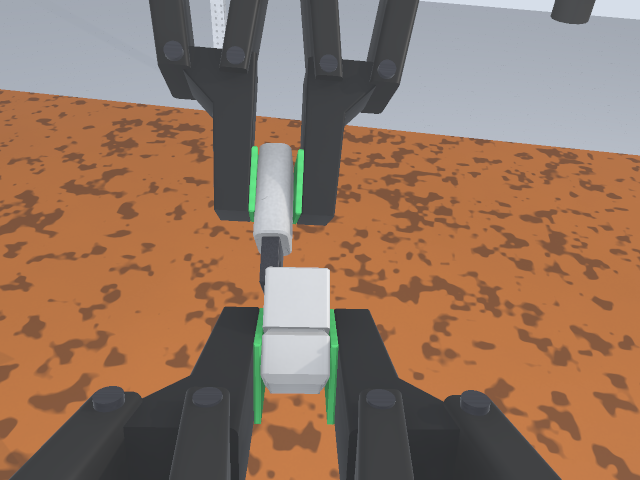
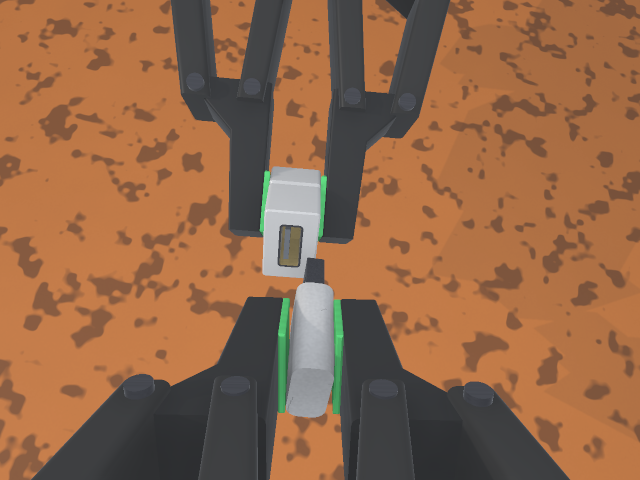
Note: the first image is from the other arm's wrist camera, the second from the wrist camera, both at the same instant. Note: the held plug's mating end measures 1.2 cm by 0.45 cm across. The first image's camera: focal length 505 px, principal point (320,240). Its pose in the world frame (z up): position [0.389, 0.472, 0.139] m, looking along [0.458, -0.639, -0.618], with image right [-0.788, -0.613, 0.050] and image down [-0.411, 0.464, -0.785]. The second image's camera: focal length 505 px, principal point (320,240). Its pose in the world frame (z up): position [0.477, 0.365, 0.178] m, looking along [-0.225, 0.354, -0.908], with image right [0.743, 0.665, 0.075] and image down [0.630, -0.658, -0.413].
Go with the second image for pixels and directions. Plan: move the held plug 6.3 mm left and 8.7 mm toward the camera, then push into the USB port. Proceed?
Not yet. Roll the held plug 3 degrees counterclockwise, as seen from its tail end. Then make that move, and push it straight in.
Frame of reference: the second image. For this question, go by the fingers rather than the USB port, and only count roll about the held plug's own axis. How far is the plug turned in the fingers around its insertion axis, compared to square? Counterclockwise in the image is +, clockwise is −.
-7°
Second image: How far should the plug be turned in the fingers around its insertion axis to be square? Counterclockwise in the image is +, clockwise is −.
7°
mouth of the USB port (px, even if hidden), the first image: (297,282)
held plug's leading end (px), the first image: (270,290)
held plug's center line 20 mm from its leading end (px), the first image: (274,217)
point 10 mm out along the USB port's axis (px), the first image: (298,242)
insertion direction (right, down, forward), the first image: [-0.01, 0.92, -0.39]
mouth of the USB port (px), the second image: (290,246)
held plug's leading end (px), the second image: (312,275)
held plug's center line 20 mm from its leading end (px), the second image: (311,330)
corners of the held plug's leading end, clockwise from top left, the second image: (307,256), (324,258), (317,292), (301,290)
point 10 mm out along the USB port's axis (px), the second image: (287,271)
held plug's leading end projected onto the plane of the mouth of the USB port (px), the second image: (312,273)
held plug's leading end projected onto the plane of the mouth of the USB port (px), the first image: (270,292)
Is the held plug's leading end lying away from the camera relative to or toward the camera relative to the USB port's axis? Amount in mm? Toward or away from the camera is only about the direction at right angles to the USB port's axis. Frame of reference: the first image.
8.7 mm away
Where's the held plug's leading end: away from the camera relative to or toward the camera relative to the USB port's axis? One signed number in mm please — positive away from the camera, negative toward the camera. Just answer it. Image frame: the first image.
8.7
